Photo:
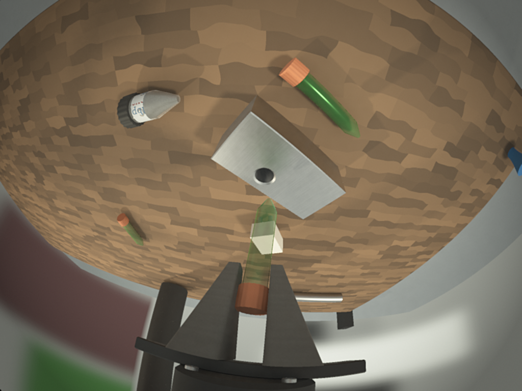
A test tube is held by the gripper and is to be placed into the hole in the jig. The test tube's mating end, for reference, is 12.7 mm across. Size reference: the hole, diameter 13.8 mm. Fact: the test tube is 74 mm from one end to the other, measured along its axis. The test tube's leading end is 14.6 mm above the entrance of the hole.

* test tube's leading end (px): (269, 199)
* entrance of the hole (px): (264, 176)
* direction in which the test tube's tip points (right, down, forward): [0.12, -0.68, 0.72]
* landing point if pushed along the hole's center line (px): (270, 185)
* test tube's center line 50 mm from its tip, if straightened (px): (263, 268)
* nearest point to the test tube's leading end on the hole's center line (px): (262, 191)
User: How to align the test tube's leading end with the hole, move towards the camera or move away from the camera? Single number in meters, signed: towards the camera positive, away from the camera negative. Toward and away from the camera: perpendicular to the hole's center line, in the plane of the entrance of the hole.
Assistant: 0.007
